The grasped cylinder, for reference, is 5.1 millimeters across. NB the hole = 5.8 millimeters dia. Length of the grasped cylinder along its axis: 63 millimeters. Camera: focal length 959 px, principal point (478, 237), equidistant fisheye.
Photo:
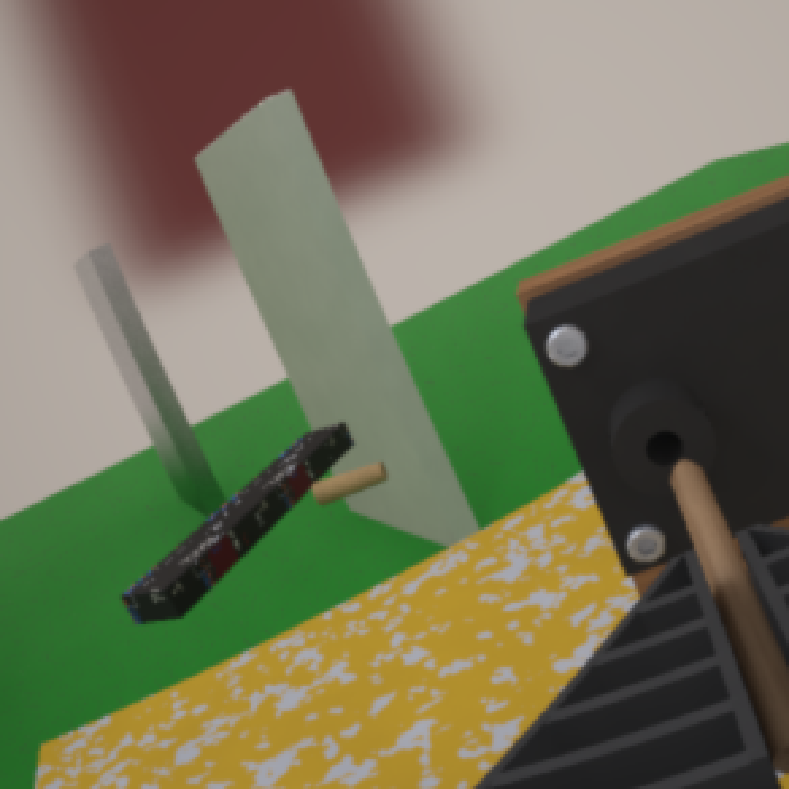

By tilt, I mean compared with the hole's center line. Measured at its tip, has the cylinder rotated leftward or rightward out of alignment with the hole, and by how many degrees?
Leftward, 2.5°
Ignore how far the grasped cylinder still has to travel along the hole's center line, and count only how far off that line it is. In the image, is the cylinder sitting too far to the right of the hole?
Yes
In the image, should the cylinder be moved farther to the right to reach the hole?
No
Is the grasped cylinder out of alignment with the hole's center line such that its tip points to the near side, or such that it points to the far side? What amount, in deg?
Near side, 7.7°
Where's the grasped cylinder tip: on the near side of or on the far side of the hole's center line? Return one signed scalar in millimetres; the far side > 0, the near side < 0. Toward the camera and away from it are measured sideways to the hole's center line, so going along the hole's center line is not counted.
3.4
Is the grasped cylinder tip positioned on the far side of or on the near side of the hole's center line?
Far side
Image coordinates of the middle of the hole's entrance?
(664, 448)
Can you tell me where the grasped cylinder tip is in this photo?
(683, 468)
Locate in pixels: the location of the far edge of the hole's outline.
(669, 464)
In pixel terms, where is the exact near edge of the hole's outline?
(659, 432)
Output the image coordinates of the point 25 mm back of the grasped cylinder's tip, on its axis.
(719, 556)
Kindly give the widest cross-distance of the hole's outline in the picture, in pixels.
37 px
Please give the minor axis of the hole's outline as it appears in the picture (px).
34 px
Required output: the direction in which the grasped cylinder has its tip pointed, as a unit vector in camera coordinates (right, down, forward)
[0.00, -0.25, 0.97]
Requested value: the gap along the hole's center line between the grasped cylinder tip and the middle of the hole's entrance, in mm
1.6 mm
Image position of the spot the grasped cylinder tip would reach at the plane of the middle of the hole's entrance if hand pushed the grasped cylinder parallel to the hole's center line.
(682, 464)
